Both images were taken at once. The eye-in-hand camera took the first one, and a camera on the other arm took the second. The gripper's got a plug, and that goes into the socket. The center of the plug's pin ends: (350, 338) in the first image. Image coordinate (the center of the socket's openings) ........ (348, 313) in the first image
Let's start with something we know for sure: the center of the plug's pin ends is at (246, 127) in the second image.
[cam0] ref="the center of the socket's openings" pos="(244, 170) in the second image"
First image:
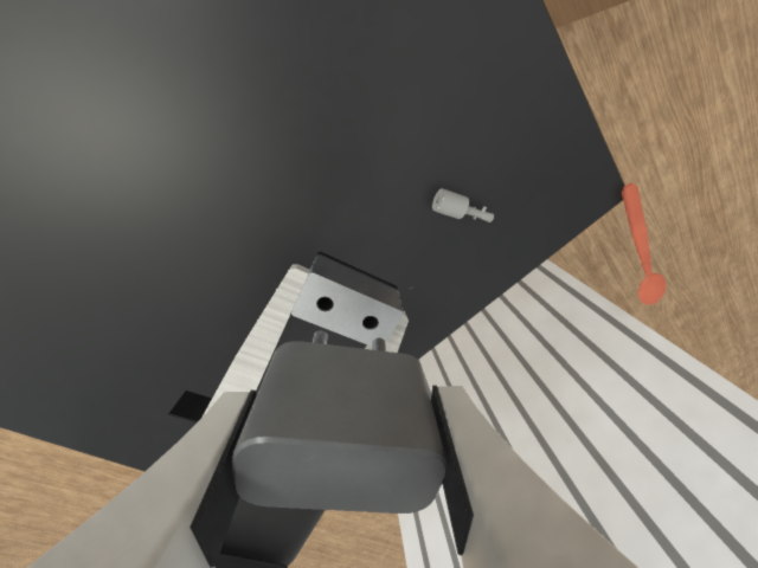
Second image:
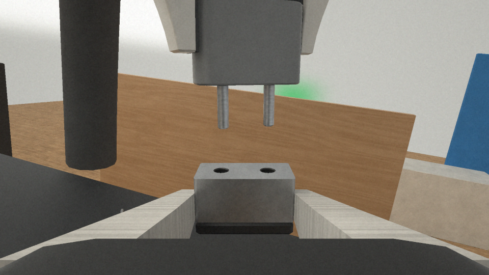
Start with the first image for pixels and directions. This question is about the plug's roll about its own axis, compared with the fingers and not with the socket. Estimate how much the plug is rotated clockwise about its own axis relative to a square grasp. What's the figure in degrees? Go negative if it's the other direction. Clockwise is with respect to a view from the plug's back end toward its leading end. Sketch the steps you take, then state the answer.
Across its leading end, its midline runs from (314, 334) to (385, 343)
Square in the fingers, that would run from (314, 339) to (385, 337)
So it's rolled about 10° clockwise
So: 10

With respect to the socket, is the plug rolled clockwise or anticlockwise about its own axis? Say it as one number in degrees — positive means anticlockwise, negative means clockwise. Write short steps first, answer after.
Across its leading end, its midline runs from (314, 334) to (385, 343)
Matched to the socket, that would run from (317, 325) to (381, 351)
So it's rolled about 17° anticlockwise
So: 17

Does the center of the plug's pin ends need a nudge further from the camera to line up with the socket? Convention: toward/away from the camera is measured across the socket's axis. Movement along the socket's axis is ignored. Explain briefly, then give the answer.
The first image: leading end at (350, 338), socket at (348, 313)
The second image: leading end at (246, 127), socket at (244, 170)
Let g be the gap along the axis, d the offset away from the first image's camera, and s the offset to the right in the first image
s ≈ 1.4 mm
In the first image it looks 8.1 mm out along the axis: 0.52 g + 0.85 d - 0.01 s = 8.1
In the second image it looks 17.3 mm out along the axis: 0.94 g - 0.31 d + 0.12 s = 17.3
Solving: g = 17.8 mm, d = -1.3 mm
So: Yes
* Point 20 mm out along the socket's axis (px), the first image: (345, 346)
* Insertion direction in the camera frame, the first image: [-0.05, -0.43, 0.90]
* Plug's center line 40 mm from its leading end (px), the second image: (246, 21)
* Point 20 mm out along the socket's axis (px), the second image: (244, 122)
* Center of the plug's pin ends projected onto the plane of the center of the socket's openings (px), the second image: (246, 168)
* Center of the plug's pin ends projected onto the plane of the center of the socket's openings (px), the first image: (352, 311)
